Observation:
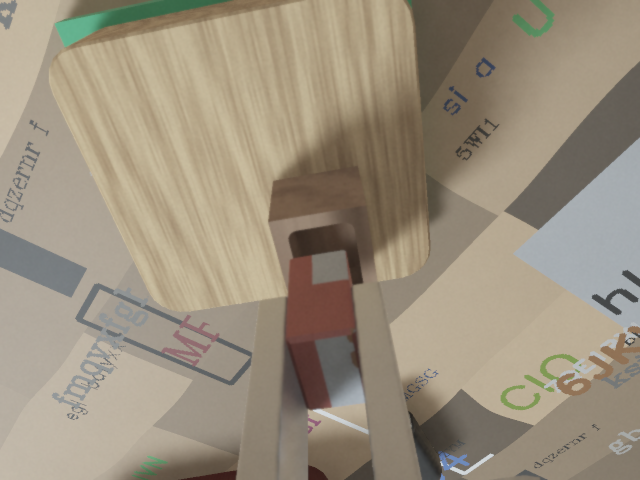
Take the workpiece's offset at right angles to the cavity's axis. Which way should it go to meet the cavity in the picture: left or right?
Right
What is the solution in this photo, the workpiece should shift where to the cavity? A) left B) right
B
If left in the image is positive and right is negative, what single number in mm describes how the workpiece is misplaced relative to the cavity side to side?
+0.9 mm
